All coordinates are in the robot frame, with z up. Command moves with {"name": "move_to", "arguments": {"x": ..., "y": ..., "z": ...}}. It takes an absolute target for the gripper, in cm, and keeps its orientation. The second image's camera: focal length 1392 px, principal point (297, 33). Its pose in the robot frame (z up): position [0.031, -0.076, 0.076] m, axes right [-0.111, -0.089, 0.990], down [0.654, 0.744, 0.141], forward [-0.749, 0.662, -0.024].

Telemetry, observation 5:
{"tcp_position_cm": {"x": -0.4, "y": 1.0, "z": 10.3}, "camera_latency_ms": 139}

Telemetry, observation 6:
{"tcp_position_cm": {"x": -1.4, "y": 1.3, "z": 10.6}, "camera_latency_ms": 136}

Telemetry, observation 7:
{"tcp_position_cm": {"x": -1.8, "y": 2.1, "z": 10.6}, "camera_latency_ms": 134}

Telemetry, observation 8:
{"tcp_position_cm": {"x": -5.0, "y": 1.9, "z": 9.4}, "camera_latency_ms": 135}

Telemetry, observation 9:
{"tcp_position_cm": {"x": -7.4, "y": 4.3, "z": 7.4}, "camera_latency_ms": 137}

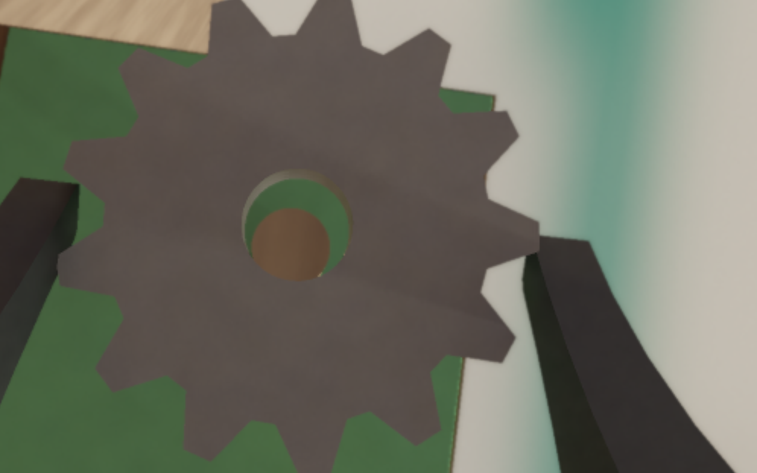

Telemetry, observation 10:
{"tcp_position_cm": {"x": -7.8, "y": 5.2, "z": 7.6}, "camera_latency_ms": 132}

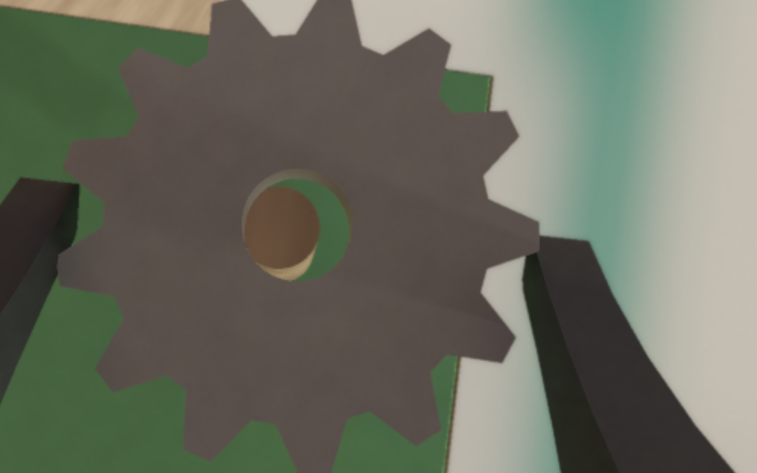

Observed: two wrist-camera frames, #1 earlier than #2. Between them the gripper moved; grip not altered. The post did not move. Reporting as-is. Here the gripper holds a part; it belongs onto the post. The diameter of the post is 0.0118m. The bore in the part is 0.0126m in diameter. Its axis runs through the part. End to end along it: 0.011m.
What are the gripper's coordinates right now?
{"x": -7.8, "y": 5.2, "z": 7.6}
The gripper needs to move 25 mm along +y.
{"name": "move_to", "arguments": {"x": -7.8, "y": 7.7, "z": 7.6}}
